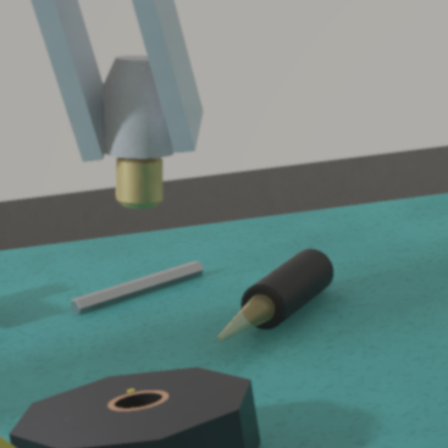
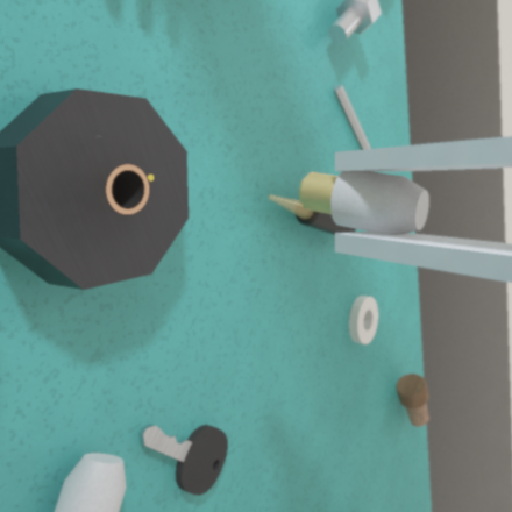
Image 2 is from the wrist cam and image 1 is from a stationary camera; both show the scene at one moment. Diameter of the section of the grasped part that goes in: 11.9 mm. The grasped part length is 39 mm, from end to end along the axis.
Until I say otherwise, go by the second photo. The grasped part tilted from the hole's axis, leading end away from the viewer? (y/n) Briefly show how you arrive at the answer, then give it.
If it were straight, the grasped part would be seen about 57° from end-on
It's seen about 60° from end-on
Its tail end leans 60 - 57 = 3° away from the viewer, so its leading end points toward the viewer
So: No
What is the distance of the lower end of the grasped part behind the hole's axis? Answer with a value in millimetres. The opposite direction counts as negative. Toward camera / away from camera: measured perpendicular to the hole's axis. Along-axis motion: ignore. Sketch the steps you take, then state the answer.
The second photo: leading end at [305, 190], hole at [128, 189]
The first photo: leading end at [139, 205], hole at [138, 400]
Let g be the gap along the axis, d the offset away from the second photo's camera, and s the offset downward in the second photo
s ≈ 0.0 mm
In the second photo it looks 52.1 mm out along the axis: 0.61 g + 0.79 d = 52.1
In the first photo it looks 50.5 mm out along the axis: 0.96 g + 0.28 d - 0.08 s = 50.5
Solving: g = 43.1 mm, d = 32.7 mm
So: 32.7
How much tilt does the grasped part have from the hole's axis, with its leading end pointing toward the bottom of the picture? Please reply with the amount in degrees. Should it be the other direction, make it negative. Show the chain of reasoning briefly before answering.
Leading end at [305, 190]
30 mm back along its center line: [393, 205]
If it were straight, that would be at [392, 190]
The difference has a component of 14.9 px toward the bottom of the picture
At about 3.45 px/mm, that's 14.9 / 3.45 = 4.3 mm
Its tail end leans asin(4.3 / 30) = 8° that way, so its leading end points toward the top of the picture
So: -8
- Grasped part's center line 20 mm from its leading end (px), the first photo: [139, 130]
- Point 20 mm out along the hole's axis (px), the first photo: [125, 325]
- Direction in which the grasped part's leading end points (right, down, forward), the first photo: [-0.05, 0.97, 0.23]
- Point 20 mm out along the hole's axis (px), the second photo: [175, 189]
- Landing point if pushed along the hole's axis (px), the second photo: [205, 189]
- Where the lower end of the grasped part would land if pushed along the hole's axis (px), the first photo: [166, 361]
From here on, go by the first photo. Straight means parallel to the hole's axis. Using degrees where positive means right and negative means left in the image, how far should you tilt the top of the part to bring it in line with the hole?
-9°
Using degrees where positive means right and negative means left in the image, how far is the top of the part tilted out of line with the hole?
9°
